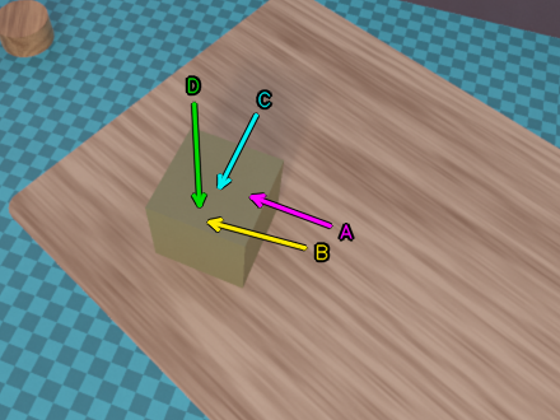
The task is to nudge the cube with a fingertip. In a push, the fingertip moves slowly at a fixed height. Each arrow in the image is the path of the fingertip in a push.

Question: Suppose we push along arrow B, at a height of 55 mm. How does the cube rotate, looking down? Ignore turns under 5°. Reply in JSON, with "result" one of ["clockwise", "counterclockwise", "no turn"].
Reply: {"result": "clockwise"}
